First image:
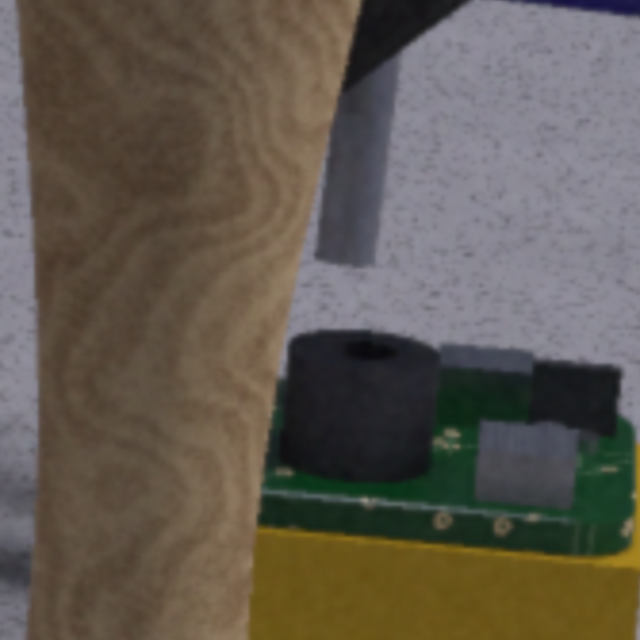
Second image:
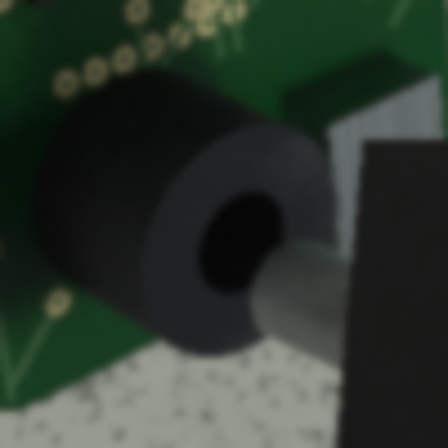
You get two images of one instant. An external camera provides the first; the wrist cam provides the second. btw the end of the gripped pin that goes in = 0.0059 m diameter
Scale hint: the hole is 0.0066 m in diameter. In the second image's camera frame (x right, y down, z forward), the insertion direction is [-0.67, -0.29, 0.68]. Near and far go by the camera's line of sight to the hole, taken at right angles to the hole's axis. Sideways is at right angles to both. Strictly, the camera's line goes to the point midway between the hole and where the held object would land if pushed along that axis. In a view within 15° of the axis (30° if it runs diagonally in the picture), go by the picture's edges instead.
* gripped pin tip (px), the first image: (344, 260)
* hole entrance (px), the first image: (364, 350)
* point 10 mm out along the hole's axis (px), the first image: (373, 250)
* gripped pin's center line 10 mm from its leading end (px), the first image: (357, 159)
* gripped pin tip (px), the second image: (292, 289)
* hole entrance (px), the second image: (242, 242)
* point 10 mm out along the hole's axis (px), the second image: (350, 304)
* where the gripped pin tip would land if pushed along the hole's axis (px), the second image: (203, 238)
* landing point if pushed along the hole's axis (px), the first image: (337, 343)
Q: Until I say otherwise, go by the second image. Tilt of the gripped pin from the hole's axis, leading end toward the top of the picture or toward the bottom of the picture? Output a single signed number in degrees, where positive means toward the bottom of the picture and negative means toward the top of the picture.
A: 4
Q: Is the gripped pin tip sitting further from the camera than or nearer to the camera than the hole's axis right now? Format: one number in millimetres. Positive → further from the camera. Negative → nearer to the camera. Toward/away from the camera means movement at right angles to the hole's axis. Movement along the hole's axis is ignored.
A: -3.0
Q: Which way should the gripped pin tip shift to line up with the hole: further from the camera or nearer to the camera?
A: further
